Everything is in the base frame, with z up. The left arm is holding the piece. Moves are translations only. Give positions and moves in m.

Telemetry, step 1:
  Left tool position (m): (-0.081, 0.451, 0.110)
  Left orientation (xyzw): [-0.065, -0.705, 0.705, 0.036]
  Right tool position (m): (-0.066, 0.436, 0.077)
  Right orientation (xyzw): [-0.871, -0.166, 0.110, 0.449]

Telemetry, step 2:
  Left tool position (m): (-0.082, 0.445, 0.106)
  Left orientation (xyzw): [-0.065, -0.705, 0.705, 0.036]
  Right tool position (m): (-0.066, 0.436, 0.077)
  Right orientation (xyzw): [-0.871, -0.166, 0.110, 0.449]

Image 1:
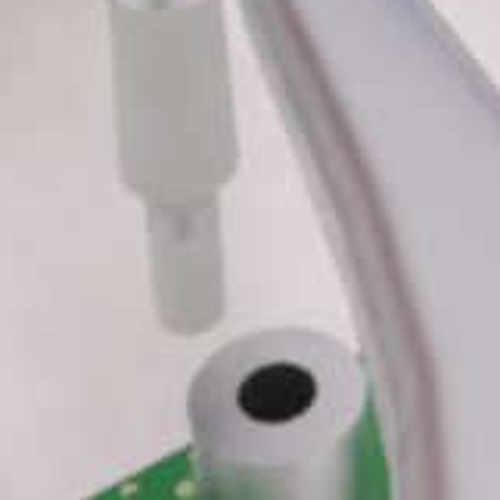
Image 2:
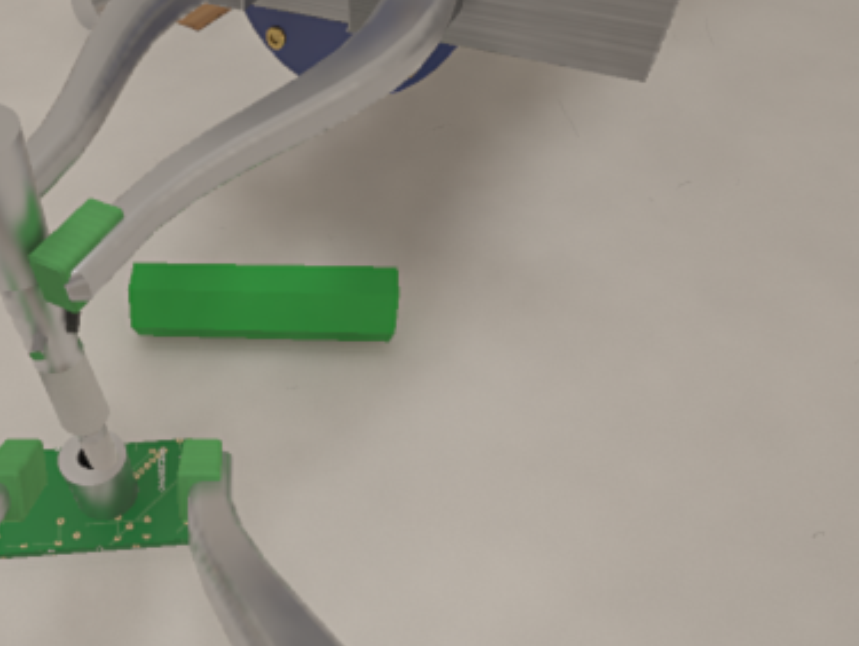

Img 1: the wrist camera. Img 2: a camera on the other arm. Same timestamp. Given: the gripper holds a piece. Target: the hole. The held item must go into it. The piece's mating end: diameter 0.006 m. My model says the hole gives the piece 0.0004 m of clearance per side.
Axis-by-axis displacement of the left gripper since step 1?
(-0.001, -0.006, -0.004)

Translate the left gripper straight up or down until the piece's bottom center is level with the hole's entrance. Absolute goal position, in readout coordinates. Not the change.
(-0.082, 0.445, 0.099)

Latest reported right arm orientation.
[-0.871, -0.166, 0.110, 0.449]
